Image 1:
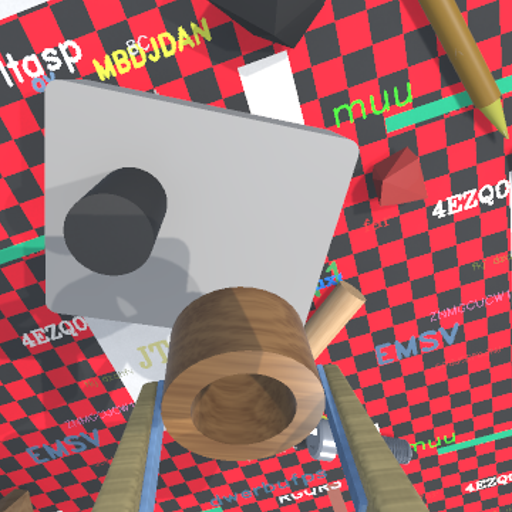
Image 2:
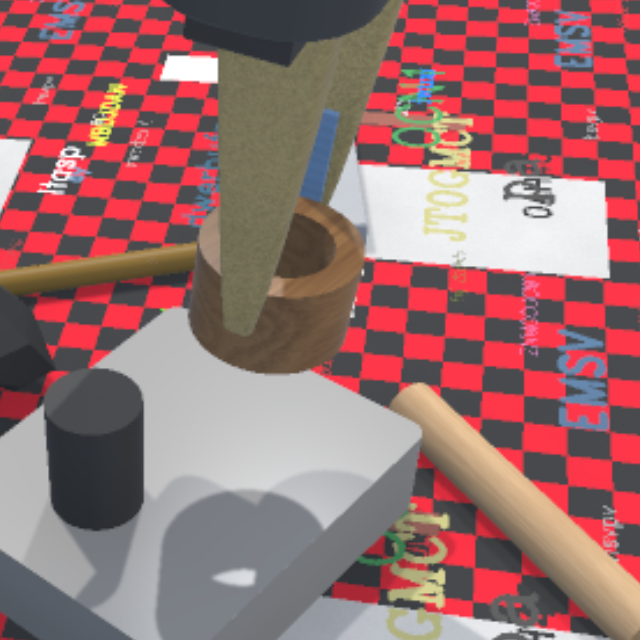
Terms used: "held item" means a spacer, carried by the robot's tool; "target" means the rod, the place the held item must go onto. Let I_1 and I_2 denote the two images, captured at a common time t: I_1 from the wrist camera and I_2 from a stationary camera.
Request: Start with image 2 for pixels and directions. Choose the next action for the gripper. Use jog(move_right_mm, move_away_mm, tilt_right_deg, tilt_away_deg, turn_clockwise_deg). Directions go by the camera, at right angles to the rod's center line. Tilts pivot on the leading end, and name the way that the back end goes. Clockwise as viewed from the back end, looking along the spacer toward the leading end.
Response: jog(-36.5, -15.5, -5, 2, 0)
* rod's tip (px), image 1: (109, 236)
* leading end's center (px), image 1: (237, 341)
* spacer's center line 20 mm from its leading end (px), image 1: (243, 407)
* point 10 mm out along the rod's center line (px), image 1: (97, 253)
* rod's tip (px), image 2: (93, 400)
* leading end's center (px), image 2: (266, 321)
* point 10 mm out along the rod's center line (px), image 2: (91, 365)
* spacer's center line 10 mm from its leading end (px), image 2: (273, 285)
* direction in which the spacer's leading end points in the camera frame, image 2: [0.01, 0.68, 0.74]
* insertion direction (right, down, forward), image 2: [0.09, 0.71, 0.70]
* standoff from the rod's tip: 9.1 mm
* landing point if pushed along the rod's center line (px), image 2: (264, 353)
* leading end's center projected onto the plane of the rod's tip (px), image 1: (236, 320)

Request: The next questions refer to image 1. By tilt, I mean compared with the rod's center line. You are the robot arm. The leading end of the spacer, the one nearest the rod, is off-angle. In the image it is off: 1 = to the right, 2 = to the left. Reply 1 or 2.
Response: 2

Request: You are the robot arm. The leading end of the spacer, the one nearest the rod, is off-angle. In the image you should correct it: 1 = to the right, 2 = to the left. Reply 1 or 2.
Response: 1
